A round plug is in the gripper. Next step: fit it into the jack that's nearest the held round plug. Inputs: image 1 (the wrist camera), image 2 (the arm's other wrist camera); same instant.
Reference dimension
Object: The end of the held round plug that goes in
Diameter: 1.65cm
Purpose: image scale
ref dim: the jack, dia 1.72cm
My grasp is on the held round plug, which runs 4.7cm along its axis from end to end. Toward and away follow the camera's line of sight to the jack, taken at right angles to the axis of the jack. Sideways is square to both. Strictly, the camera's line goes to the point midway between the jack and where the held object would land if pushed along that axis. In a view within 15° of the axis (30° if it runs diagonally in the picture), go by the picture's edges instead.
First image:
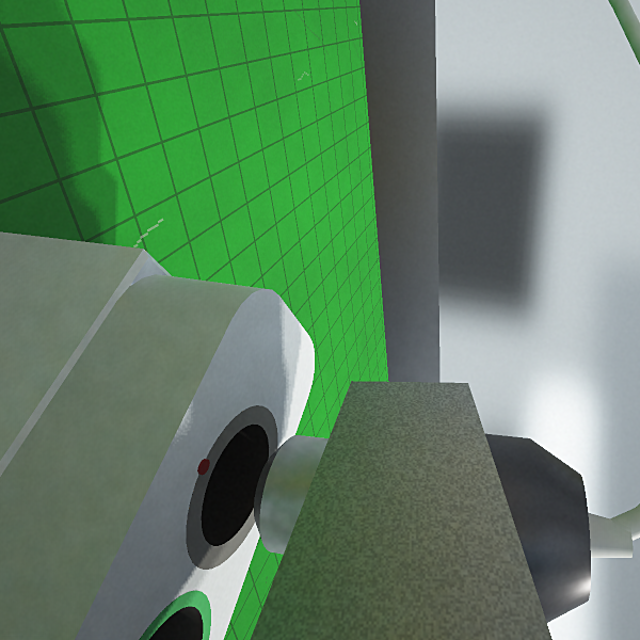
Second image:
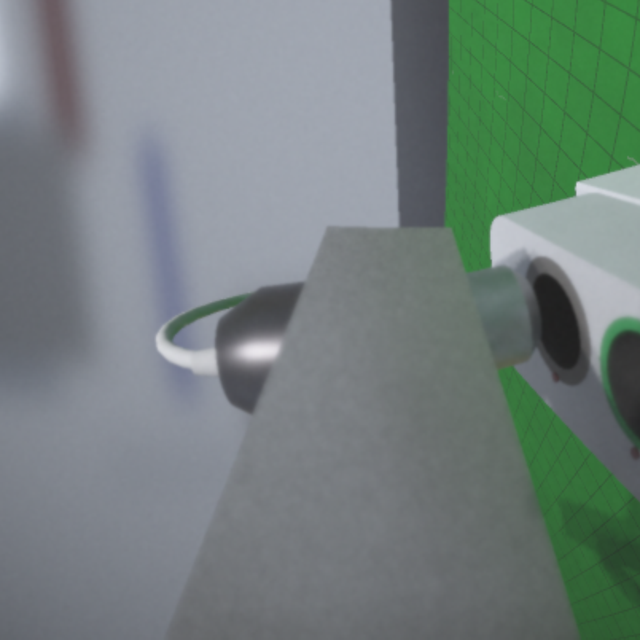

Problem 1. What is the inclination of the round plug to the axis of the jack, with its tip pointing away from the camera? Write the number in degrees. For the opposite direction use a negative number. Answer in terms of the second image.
-5
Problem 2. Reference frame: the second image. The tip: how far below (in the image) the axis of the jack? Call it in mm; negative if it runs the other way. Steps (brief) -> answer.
Tip at (528, 309), jack at (554, 321)
Gap along the axis ≈ 4.4 mm
Pushed straight in, it lands at (552, 302)
Its miss has a component of 19.5 px up in the image
Scale that way ≈ 5.88 px/mm
Offset = 19.5 / 5.88 = 3.3 mm
Answer: -3.3
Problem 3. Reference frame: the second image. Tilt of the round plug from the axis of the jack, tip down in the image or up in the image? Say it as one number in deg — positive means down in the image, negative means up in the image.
2
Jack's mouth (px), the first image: (238, 482)
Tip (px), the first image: (273, 488)
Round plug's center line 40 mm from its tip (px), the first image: (527, 525)
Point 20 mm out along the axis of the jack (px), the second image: (437, 355)
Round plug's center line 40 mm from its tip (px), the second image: (276, 357)
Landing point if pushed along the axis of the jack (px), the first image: (249, 482)
